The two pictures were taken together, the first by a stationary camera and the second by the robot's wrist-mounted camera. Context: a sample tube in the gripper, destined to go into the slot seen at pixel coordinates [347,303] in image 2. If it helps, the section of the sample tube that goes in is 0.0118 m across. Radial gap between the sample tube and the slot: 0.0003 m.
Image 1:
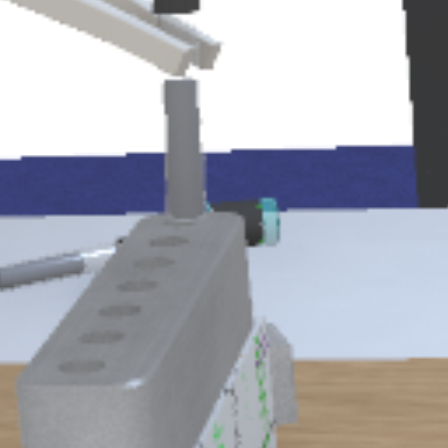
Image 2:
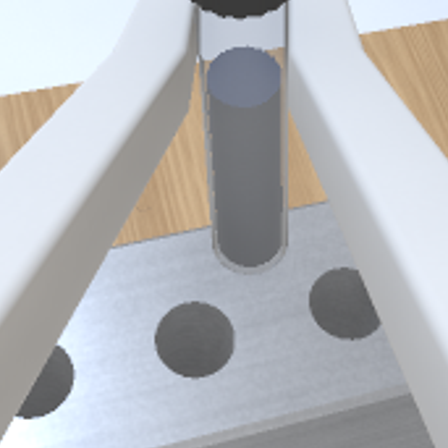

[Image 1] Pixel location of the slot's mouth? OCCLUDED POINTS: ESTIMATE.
(153, 263)
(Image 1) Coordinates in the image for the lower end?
(187, 218)
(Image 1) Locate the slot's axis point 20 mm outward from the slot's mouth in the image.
(147, 198)
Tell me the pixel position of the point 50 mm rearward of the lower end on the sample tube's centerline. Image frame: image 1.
(179, 56)
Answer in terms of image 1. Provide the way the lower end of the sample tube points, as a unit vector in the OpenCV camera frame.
[0.06, 0.99, 0.08]
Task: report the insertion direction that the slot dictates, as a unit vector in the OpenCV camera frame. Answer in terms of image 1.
[0.12, 0.98, 0.16]
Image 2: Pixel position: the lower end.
(250, 243)
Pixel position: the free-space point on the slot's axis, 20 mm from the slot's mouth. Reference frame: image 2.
(364, 237)
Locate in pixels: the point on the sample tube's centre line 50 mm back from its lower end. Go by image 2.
(243, 40)
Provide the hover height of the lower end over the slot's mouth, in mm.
9.7 mm
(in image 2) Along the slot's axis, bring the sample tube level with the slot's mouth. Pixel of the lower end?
(245, 275)
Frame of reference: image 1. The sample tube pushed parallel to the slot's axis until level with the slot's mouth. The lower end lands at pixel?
(189, 249)
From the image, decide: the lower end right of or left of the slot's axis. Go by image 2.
left
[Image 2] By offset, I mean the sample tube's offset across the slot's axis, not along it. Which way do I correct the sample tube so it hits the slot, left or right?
right
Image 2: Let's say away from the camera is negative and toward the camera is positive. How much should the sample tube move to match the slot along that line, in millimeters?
+0.8 mm
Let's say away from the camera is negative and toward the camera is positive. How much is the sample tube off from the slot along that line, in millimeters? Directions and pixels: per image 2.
-0.8 mm
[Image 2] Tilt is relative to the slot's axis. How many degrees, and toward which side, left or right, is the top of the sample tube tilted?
5 degrees, left
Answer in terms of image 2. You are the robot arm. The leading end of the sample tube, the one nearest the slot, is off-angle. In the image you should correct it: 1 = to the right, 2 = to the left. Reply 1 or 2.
2
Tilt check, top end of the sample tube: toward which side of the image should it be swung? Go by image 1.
Left
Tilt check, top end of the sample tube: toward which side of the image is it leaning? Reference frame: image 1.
Right
